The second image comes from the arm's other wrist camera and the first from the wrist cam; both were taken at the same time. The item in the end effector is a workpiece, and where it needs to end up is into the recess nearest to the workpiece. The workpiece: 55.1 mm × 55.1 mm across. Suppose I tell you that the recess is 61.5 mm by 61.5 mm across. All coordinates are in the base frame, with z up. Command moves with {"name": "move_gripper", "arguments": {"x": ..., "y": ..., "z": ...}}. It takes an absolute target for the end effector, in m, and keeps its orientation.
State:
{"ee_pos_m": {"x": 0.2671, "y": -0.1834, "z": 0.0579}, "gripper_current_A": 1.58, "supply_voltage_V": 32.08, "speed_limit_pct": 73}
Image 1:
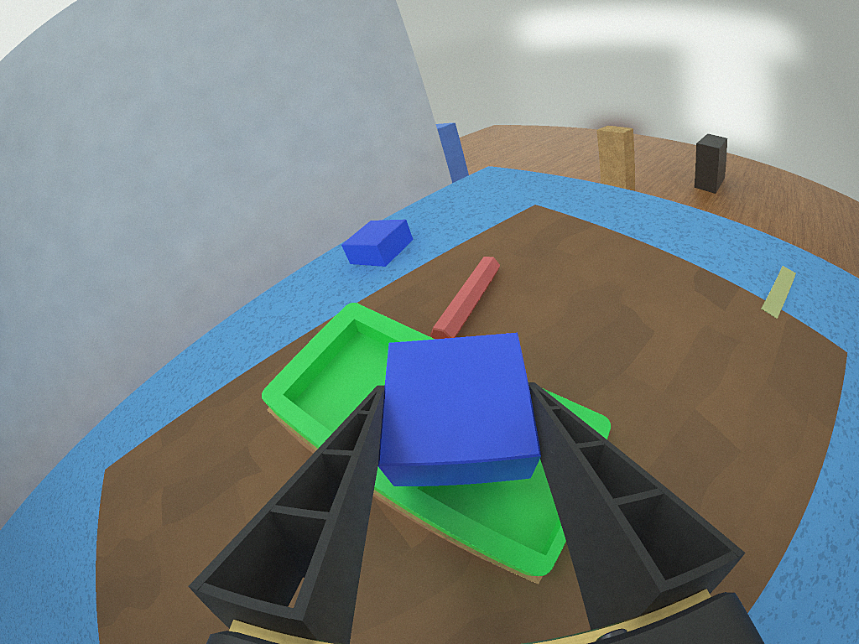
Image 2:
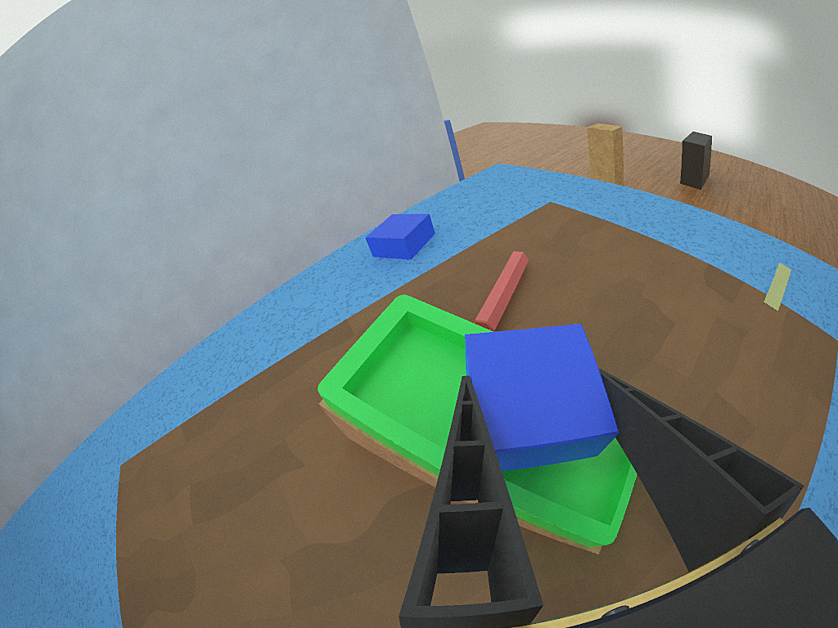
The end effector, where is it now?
{"x": 0.2671, "y": -0.1834, "z": 0.0579}
